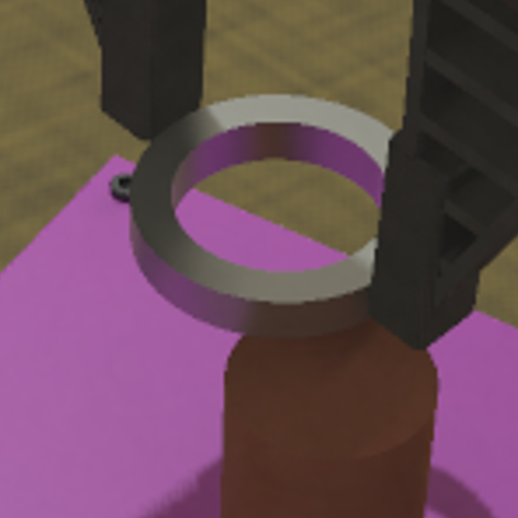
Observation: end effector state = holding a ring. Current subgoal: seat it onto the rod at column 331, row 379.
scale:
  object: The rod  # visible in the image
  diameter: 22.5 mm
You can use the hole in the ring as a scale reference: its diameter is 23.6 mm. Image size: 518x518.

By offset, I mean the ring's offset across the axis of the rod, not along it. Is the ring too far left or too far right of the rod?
left
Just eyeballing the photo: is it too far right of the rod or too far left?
It's too far left.
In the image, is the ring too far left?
Yes
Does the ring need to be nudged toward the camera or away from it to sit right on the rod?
Toward it
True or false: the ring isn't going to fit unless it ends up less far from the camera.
True
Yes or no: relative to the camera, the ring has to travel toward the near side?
Yes
